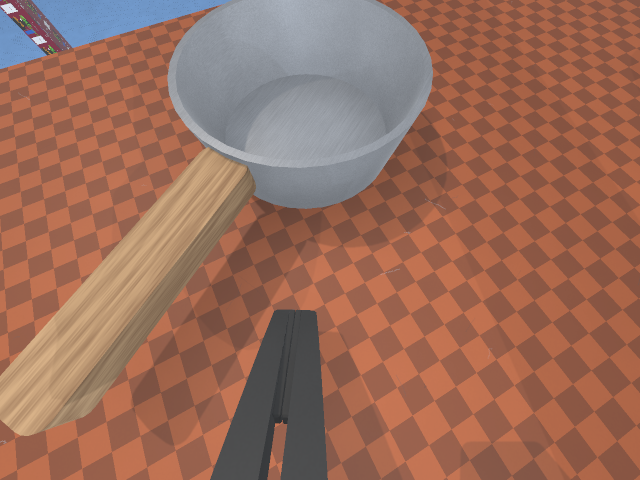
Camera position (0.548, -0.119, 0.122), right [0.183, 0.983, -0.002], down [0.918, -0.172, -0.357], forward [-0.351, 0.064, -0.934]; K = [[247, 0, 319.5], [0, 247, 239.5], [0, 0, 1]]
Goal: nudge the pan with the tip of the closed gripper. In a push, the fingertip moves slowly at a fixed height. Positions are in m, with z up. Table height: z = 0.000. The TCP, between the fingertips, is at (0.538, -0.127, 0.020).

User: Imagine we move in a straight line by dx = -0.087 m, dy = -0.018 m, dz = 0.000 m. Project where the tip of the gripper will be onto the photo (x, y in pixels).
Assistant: (237, 147)

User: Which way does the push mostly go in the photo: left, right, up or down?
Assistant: up

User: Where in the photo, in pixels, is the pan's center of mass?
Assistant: (297, 121)

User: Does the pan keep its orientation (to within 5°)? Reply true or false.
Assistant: false
